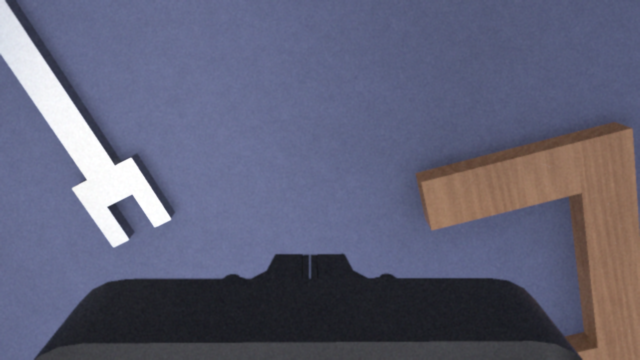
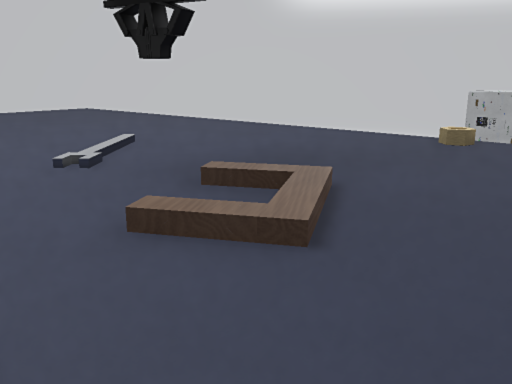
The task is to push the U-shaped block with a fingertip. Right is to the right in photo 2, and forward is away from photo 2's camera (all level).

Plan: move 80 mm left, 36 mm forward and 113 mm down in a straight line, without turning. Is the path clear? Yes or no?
No
